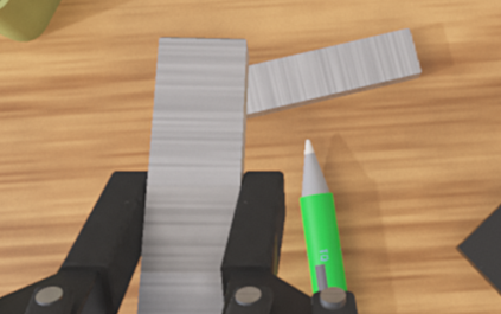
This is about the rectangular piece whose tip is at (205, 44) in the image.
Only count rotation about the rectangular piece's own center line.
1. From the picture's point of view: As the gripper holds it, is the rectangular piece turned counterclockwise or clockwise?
clockwise
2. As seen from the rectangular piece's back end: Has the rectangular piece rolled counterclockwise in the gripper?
no
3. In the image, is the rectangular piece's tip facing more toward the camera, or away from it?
away
